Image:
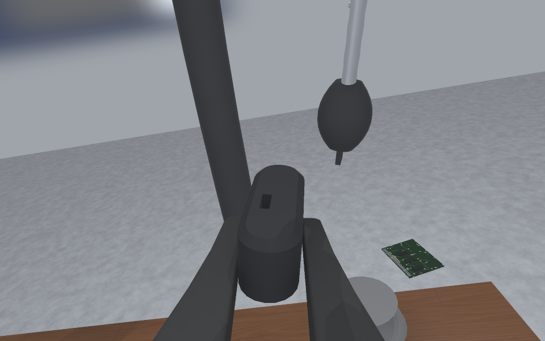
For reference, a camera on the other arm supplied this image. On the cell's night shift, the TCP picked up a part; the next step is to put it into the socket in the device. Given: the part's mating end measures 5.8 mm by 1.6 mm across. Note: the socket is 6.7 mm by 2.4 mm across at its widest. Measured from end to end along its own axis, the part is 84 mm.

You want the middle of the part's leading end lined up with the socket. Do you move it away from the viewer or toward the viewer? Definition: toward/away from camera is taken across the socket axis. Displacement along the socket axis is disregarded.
Toward
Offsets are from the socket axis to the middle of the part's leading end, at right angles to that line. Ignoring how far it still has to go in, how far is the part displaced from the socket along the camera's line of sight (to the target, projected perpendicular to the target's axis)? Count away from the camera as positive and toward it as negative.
+26 mm
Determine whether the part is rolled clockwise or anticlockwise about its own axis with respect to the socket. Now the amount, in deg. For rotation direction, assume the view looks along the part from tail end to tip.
11 degrees clockwise
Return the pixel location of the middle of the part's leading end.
(338, 161)
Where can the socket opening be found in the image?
(265, 201)
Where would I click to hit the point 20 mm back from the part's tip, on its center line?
(346, 96)
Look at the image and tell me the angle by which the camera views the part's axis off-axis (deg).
66
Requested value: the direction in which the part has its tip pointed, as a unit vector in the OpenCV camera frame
[-0.03, 0.90, 0.44]
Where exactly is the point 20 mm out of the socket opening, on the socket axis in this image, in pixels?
(267, 122)
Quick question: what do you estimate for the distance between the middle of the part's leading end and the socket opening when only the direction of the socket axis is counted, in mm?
0
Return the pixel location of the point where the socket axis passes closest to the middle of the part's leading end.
(265, 200)
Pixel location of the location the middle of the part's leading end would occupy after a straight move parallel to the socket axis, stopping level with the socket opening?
(338, 162)
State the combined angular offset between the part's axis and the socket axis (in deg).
0
